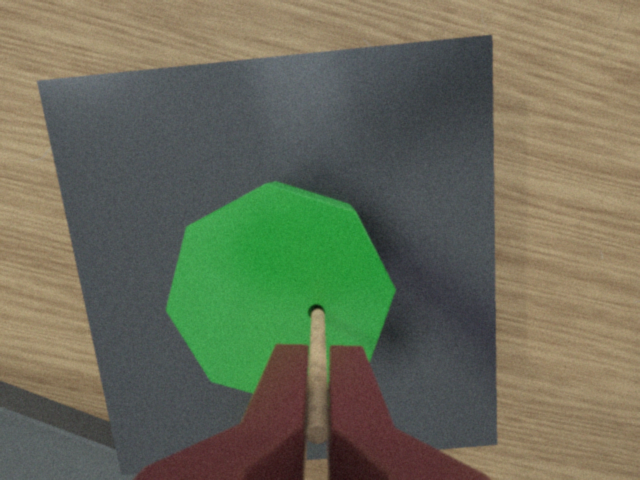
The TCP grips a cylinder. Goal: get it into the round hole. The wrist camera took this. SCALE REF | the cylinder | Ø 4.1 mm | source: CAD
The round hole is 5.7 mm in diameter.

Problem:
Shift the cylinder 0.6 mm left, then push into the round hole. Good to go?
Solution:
Yes. It's already straight, so go ahead.
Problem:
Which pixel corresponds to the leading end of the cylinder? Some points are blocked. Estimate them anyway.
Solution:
x=318, y=315
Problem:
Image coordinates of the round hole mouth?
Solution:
x=316, y=312
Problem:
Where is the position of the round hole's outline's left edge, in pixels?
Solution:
x=307, y=312
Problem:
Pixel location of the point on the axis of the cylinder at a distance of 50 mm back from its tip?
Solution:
x=317, y=415
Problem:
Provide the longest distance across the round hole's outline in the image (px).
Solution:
17 px
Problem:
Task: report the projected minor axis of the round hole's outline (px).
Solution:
16 px
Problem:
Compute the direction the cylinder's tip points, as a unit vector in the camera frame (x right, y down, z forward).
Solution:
[0.00, -0.18, 0.98]
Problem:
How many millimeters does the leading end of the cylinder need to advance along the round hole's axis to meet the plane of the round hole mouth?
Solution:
3.0 mm
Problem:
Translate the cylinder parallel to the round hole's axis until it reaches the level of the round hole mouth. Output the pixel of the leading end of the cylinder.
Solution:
x=318, y=311
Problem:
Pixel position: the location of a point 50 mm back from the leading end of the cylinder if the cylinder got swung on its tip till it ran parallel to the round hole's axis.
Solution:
x=315, y=415
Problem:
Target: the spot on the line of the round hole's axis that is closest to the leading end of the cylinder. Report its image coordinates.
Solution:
x=316, y=315
